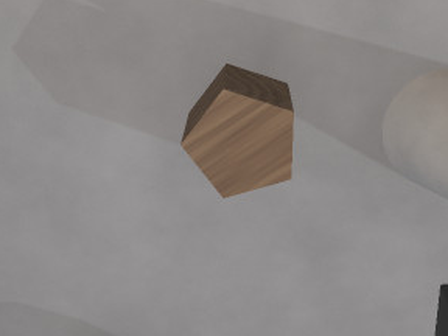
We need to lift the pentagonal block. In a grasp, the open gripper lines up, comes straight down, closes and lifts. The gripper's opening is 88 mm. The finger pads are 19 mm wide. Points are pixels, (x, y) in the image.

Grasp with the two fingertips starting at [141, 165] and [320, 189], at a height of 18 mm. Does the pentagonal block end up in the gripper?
No
